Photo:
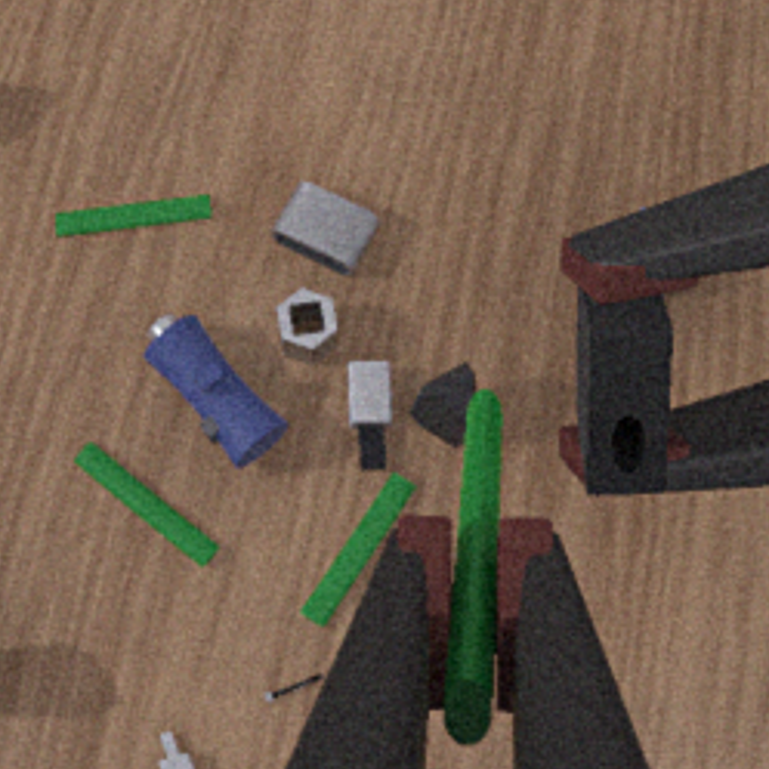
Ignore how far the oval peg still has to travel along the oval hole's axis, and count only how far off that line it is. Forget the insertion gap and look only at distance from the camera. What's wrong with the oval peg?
Too close to the camera.
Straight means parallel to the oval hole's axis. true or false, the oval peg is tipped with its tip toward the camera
true
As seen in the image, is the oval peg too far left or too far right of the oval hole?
Too far left
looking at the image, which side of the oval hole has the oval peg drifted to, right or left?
left
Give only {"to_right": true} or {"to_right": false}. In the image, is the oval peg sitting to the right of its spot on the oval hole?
{"to_right": false}
